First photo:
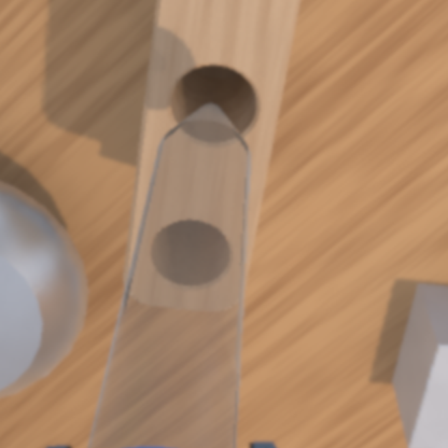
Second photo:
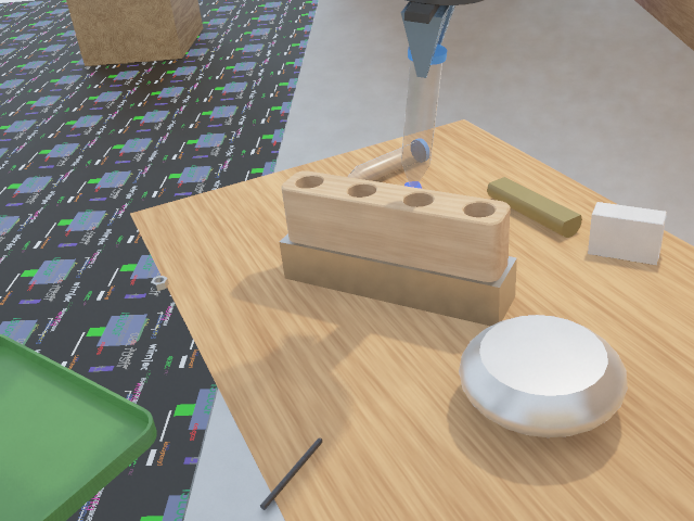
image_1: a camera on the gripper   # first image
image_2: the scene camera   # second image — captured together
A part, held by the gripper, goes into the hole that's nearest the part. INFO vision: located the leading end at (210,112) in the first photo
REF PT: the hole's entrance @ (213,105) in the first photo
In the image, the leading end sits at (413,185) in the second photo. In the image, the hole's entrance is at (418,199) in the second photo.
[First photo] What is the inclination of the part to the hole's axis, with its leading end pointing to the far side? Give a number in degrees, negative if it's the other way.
-8
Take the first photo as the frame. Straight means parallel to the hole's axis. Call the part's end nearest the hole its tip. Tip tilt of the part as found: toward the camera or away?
As found, the tip is tilted 8° toward the camera.
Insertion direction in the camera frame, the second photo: [0.09, 0.84, 0.54]
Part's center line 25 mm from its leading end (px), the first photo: (202,173)
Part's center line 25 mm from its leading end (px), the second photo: (416,155)
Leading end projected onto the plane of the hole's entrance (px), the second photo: (413,198)
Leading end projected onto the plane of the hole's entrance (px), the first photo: (212,94)
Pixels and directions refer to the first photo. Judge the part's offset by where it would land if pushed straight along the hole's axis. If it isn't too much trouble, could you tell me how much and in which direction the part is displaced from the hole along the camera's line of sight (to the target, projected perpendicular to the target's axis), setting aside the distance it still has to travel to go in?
3 mm toward the camera
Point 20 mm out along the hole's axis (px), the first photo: (210,139)
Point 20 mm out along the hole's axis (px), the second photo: (417,175)
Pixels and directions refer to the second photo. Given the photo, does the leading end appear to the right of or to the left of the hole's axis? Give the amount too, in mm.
3 mm left
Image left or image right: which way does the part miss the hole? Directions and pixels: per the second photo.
Image left
